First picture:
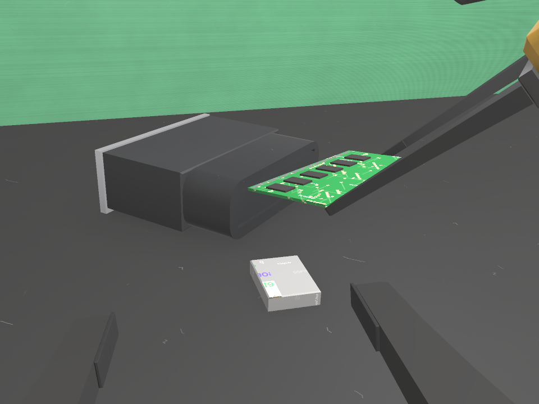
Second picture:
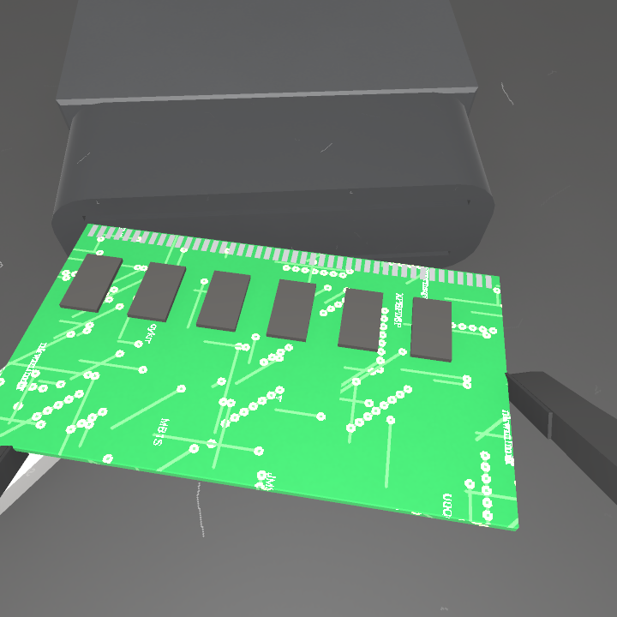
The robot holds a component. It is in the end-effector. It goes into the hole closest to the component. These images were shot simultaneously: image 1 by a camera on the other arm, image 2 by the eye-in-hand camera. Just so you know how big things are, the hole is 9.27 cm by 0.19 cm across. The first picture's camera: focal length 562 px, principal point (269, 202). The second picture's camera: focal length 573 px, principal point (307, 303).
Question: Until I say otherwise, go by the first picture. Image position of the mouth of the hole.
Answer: (280, 169)

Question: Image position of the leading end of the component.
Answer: (302, 168)

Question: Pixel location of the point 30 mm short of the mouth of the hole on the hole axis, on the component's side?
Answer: (325, 179)

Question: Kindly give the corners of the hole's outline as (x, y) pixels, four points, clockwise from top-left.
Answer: (240, 190), (313, 149), (313, 152), (240, 193)

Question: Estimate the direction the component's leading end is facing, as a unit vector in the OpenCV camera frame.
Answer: [-0.72, -0.17, 0.67]

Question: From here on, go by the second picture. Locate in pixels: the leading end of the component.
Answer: (288, 251)

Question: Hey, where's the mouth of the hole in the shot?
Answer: (280, 210)

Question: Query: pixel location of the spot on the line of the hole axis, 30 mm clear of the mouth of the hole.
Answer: (286, 319)

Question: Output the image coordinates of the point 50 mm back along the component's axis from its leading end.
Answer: (236, 461)

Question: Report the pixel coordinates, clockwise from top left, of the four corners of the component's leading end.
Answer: (98, 224), (488, 274), (486, 279), (99, 229)

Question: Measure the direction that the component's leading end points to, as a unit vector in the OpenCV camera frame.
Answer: [0.15, -0.77, 0.62]

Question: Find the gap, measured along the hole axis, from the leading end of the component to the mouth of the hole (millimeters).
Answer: 14.4 mm

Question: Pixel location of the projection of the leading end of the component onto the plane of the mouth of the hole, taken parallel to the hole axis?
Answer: (284, 201)

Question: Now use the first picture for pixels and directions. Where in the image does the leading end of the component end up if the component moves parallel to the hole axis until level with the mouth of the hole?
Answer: (281, 163)

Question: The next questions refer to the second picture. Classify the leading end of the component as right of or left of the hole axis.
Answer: right

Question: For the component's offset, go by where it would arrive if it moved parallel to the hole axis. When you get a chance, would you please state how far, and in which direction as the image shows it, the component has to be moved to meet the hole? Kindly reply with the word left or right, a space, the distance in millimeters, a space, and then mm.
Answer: left 1.3 mm

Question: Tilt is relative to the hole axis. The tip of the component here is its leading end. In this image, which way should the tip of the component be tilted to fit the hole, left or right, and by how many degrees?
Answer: Left, 12.7 degrees

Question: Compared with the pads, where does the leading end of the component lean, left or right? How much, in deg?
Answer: right, 16.4 degrees

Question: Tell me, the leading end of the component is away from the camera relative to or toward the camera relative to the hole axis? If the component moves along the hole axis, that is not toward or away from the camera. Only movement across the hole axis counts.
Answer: toward

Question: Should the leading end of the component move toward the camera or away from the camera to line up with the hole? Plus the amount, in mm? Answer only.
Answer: away, 3.0 mm

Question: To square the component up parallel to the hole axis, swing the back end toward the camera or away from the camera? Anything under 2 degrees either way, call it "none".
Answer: away

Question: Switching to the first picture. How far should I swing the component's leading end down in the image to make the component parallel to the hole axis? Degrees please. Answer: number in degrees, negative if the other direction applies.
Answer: -2.4

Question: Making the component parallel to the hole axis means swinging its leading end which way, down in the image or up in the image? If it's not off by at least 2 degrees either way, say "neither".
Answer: up
